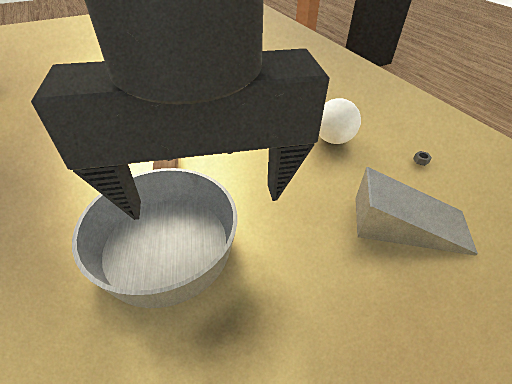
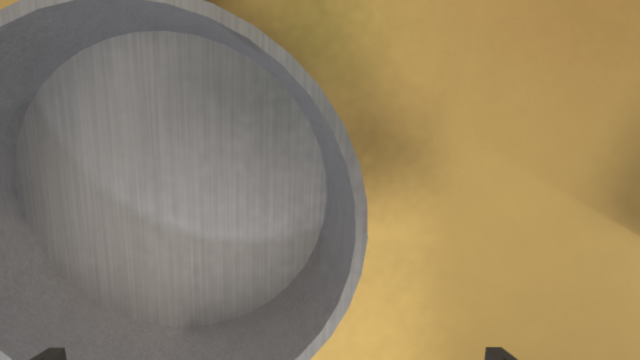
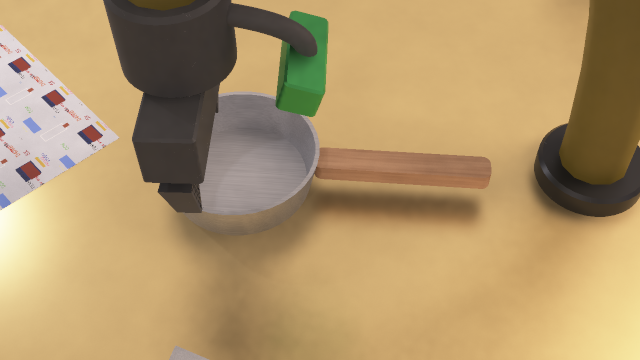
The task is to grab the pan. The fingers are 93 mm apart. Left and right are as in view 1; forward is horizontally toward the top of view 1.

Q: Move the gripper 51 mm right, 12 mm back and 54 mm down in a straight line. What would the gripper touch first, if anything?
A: The pan
